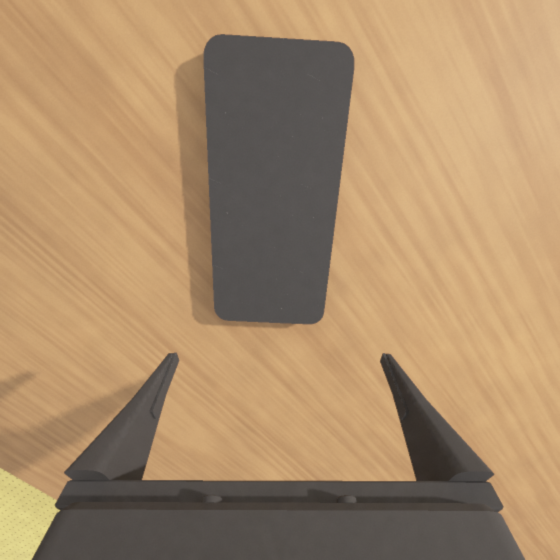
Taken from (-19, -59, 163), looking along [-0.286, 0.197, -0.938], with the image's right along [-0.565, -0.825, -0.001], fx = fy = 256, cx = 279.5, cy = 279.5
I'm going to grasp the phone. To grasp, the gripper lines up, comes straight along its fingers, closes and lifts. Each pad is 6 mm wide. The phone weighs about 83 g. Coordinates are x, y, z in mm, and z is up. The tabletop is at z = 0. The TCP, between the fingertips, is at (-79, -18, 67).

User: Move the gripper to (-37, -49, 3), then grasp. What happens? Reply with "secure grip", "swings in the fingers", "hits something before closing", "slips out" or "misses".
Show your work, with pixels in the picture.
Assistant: Open fingertips: (208, 220) and (357, 220)
Their height above the table: 3 mm
Way in: clear.
The fingers overlap it by 7 mm from their tips.
Width at the pads: 73 mm
Once gripped, the pads press on it head-on.
Weight: about 83 g
Center of mass: (273, 205)
The pads can hold that.
Answer: secure grip
